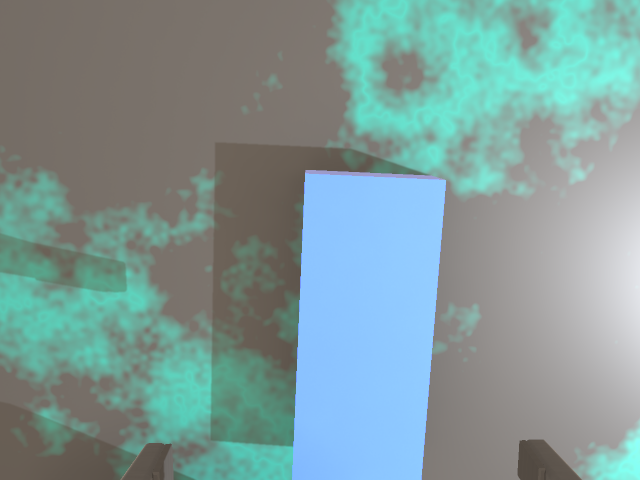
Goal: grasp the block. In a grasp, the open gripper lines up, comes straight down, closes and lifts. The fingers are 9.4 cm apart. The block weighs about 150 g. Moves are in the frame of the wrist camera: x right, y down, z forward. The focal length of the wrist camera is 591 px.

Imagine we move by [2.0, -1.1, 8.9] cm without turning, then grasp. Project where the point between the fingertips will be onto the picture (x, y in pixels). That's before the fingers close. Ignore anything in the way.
[384, 356]

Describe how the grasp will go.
It's held firmly, and lifts cleanly.
